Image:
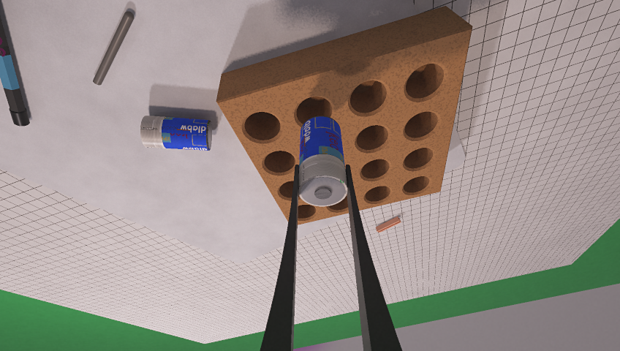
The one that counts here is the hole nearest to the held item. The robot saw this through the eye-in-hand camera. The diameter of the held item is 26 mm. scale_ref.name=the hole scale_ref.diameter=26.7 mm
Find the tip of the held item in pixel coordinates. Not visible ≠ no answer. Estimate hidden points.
[320, 132]
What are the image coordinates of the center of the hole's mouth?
[314, 114]
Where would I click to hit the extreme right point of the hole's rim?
[332, 109]
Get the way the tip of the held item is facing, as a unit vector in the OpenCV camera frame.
[0.00, -0.74, 0.68]
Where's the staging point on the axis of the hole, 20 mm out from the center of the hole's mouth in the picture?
[318, 131]
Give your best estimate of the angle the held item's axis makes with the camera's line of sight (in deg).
39
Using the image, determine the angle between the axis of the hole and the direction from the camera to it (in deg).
36
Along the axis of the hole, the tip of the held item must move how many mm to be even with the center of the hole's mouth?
28.6 mm
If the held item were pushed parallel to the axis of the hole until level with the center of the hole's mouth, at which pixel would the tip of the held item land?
[314, 106]
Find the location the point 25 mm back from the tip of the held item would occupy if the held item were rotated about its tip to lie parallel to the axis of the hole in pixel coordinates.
[326, 159]
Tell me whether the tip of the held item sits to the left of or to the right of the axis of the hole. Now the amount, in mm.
1.2 mm right
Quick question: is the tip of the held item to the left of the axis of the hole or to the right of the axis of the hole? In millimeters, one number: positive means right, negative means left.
1.2
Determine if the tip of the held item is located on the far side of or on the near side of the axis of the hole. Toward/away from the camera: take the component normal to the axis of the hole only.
near side
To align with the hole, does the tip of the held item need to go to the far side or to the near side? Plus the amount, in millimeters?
6.2 mm to the far side
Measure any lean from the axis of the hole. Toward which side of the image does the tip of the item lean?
Right
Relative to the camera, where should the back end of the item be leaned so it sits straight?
Away from the camera
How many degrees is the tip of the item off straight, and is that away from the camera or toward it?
2°, away from the camera
